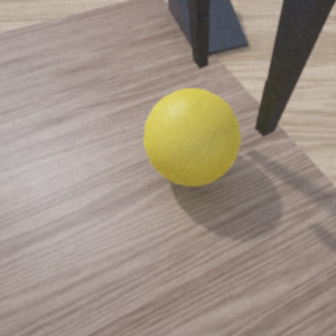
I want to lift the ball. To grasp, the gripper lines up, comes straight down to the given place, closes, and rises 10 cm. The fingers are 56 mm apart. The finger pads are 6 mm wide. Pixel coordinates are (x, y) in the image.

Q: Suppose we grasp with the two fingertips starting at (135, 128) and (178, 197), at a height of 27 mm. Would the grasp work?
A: No.
